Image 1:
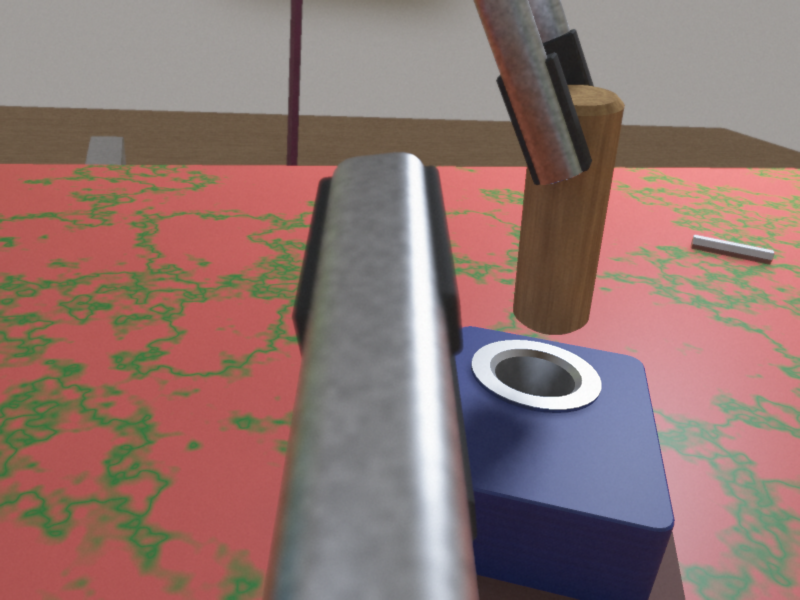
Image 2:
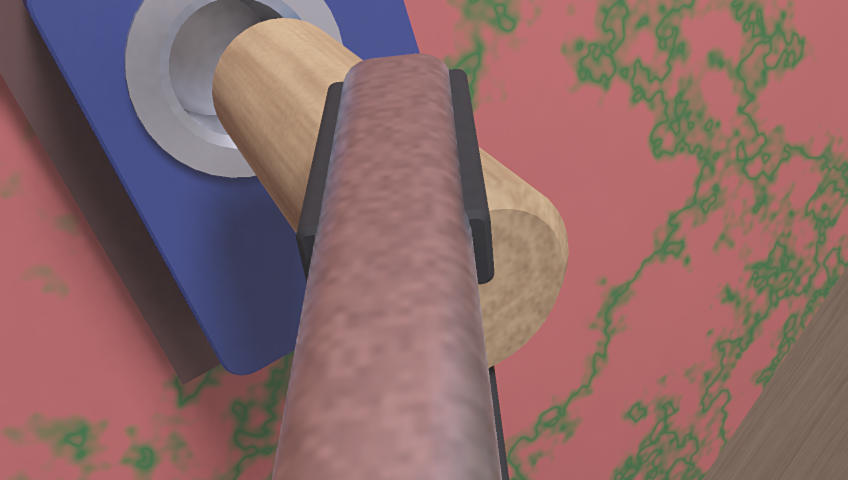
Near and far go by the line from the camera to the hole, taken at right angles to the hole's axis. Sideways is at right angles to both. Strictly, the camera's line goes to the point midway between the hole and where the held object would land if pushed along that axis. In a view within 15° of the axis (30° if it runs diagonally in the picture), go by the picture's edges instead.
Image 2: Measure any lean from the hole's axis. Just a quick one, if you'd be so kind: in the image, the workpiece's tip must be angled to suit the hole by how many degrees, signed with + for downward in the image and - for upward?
+8°
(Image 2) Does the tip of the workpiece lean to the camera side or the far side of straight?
It leans to the camera side, by 3°.
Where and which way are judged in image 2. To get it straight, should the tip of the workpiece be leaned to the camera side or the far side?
Lean it 3° to the far side.
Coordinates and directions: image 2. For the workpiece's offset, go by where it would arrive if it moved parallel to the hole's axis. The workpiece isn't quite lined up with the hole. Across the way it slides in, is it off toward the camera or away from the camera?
away
